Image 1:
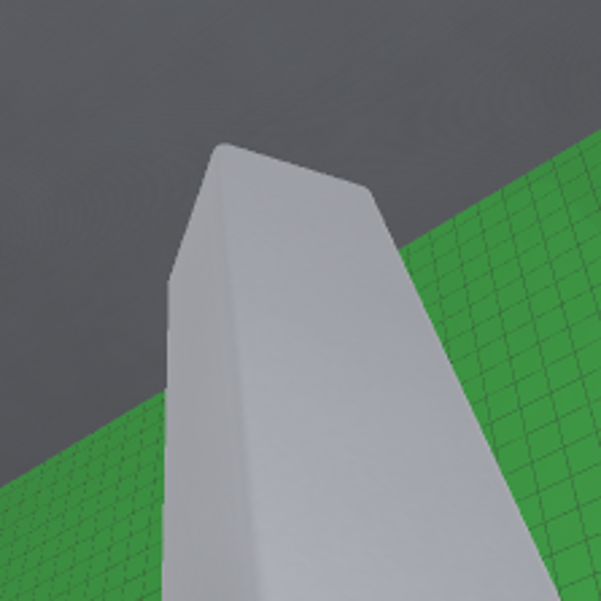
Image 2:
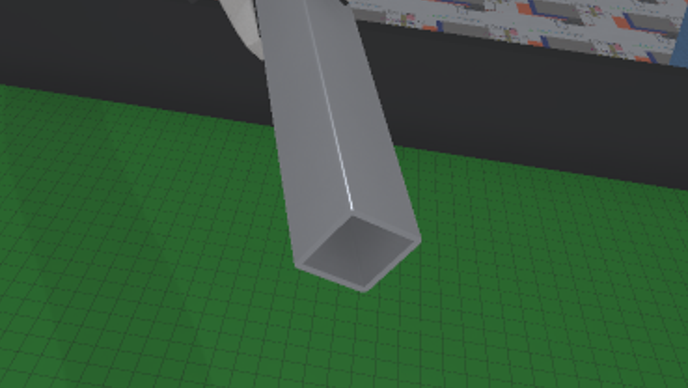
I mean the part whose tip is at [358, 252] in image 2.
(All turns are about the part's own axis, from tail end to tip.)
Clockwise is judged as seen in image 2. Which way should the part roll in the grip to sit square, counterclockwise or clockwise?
clockwise
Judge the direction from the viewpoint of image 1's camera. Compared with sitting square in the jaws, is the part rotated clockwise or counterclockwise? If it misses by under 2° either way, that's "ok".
clockwise
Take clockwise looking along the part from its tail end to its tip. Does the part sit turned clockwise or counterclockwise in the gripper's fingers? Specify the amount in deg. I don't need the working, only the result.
clockwise, 18°
